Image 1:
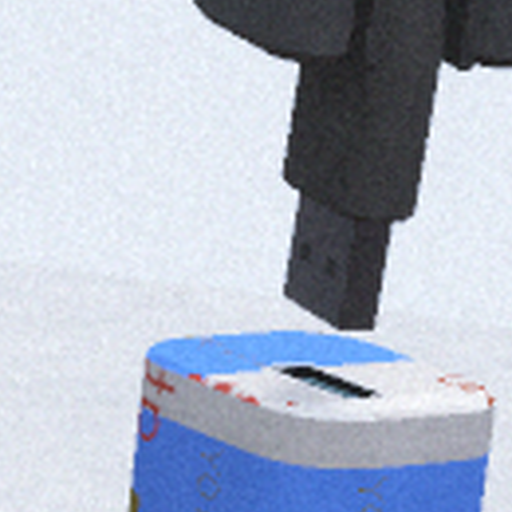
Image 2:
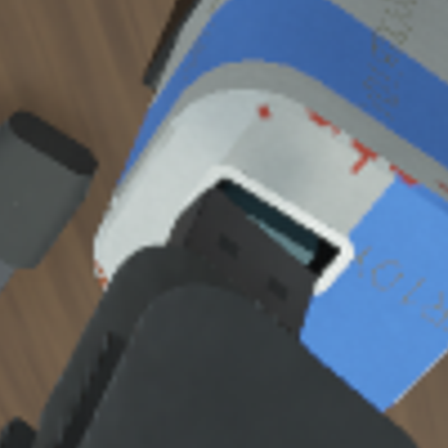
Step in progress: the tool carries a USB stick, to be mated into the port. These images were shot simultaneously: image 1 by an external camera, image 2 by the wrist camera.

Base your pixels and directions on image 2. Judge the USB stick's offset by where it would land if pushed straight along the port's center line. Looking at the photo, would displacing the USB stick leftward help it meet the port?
No

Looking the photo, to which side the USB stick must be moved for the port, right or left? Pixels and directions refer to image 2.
Right

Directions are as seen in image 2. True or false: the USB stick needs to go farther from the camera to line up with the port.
True

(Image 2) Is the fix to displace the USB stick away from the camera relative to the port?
Yes

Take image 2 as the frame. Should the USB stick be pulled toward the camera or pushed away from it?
pushed

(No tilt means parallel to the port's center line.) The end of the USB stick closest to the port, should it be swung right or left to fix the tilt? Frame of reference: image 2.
It should be swung left.

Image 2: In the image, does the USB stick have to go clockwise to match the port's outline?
No.

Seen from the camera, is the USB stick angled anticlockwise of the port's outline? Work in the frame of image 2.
No

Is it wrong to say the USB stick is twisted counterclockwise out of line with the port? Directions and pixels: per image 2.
Yes
